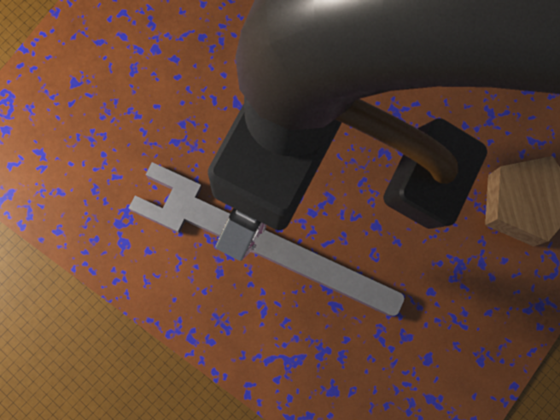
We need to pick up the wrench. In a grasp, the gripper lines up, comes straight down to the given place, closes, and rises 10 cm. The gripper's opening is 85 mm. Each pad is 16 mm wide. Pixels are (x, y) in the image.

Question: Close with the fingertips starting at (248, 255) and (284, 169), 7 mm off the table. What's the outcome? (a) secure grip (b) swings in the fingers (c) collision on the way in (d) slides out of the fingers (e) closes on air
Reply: a
